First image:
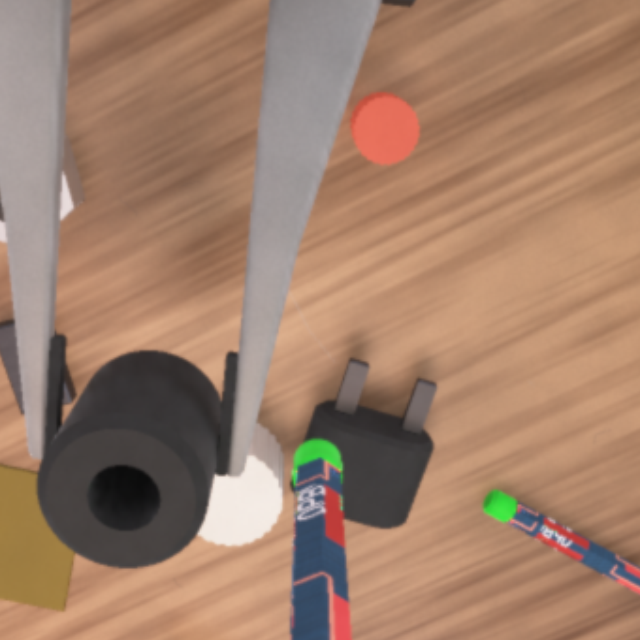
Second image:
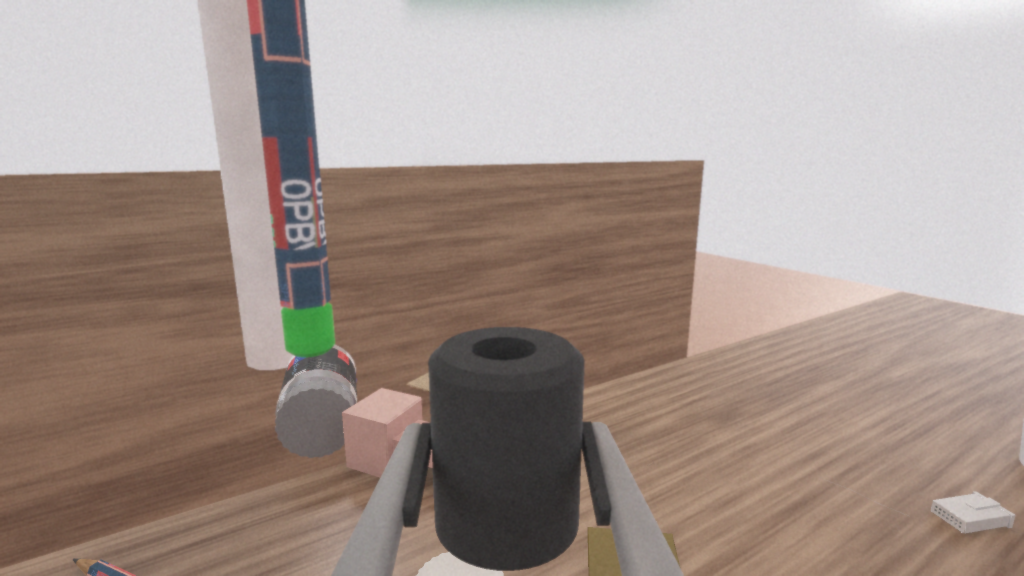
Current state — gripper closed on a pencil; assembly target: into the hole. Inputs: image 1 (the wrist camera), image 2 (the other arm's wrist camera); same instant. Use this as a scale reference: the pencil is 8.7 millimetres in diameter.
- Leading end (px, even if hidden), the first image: (317, 459)
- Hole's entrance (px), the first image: (123, 498)
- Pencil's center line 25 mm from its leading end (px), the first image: (318, 520)
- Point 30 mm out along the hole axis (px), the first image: (92, 578)
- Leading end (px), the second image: (310, 350)
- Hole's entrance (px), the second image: (504, 347)
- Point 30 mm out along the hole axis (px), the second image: (503, 205)
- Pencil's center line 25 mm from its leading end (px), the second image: (297, 214)
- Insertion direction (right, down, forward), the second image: [0.00, 0.97, 0.25]
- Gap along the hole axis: 4.9 mm
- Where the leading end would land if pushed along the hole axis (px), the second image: (313, 375)
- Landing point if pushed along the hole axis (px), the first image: (317, 448)
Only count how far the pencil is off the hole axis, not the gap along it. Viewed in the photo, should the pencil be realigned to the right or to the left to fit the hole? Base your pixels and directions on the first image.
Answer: Left
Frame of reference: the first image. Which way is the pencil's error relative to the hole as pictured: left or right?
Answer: Right
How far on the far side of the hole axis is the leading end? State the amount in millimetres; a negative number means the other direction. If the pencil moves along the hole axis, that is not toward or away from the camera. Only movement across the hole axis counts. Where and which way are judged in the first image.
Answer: -17.7
